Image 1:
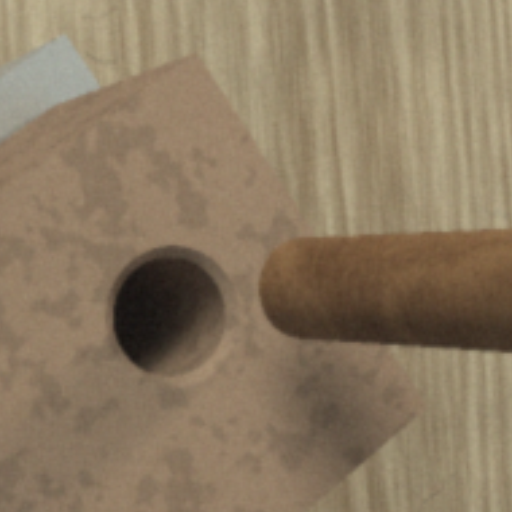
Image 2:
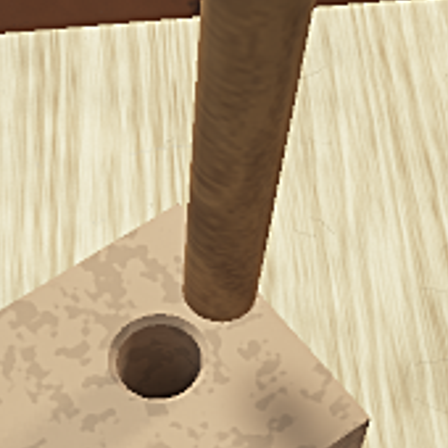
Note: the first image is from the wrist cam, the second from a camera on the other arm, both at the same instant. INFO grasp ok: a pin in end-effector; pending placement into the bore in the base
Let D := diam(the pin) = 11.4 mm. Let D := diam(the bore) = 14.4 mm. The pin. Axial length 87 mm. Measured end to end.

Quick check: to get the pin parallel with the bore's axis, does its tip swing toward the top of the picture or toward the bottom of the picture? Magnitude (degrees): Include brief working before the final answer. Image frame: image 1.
Tip at x=299, y=288
30 mm back along its center line: x=455, y=290
If it were straight, that would be at x=430, y=288
The difference has a component of 1.1 px toward the bottom of the picture
At about 10.38 px/mm, that's 1.1 / 10.38 = 0.1 mm
Its back end leans asin(0.1 / 30) = 0° that way
So: 0°
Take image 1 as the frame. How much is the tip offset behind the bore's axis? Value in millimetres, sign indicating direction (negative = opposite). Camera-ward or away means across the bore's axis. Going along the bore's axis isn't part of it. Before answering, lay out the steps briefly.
Image 1: tip at x=299, y=288, bore at x=173, y=317
Image 2: tip at x=219, y=292, bore at x=158, y=357
Let g be the gap along the axis, d the offset away from image 1's camera, and s the offset downward in image 1
s ≈ -3.6 mm
In image 1 it looks 14.1 mm out along the axis: 0.35 g + 0.94 d + 0.03 s = 14.1
In image 2 it looks 8.3 mm out along the axis: 0.51 g - 0.15 d - 0.85 s = 8.3
Solving: g = 13.3 mm, d = 10.2 mm
So: 10.2
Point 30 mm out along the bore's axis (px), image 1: x=276, y=321
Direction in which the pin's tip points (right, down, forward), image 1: [-0.47, 0.01, 0.88]
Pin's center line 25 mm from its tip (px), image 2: x=234, y=180
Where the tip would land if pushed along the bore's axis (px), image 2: x=220, y=338
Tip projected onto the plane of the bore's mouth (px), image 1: x=253, y=288
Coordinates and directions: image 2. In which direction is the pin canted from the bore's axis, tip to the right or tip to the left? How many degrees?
Left, 5°
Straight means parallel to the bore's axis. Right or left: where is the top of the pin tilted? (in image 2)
right
